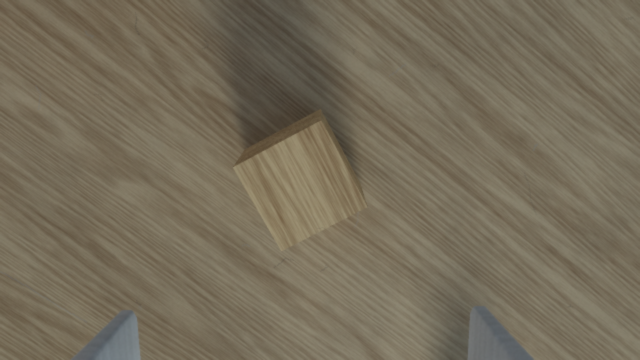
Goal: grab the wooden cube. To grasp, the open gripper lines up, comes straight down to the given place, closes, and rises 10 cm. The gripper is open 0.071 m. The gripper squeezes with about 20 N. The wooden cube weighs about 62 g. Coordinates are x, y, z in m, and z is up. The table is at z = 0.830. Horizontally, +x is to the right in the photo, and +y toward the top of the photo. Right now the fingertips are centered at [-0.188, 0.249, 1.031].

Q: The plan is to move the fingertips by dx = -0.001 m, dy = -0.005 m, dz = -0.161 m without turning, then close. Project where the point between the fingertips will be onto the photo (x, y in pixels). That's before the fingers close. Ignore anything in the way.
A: [307, 188]

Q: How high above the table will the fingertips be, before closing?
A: 0.040 m

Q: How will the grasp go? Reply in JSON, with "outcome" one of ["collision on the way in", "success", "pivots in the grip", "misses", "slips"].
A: {"outcome": "success"}
